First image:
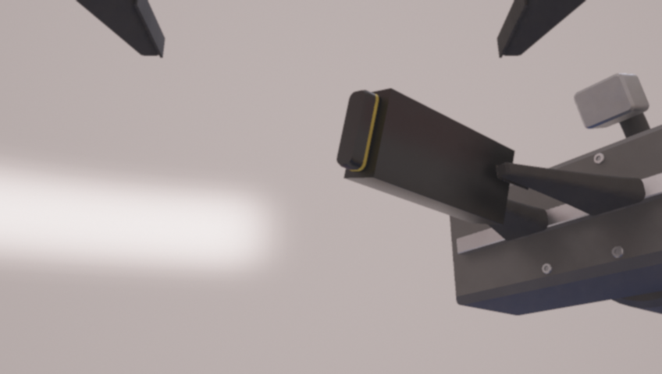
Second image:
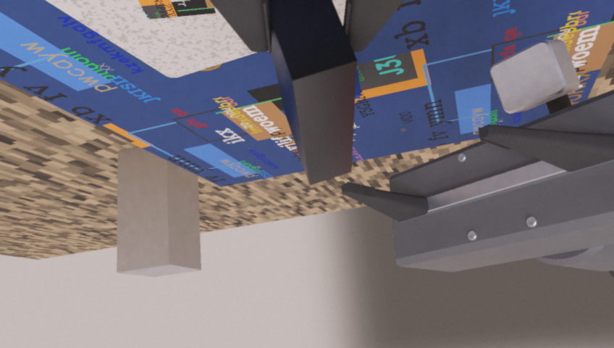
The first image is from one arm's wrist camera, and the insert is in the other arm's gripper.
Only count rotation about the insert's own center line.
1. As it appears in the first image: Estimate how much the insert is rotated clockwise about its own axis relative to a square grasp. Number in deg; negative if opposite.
18
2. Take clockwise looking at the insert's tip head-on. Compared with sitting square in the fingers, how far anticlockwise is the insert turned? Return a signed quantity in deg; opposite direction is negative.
-18
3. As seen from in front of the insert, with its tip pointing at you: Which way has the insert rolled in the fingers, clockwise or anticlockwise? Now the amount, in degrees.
Clockwise, 18°
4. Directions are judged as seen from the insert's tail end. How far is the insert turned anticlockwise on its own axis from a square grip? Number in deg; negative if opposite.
18
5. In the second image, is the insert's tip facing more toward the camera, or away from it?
Away
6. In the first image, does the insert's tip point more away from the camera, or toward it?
Toward
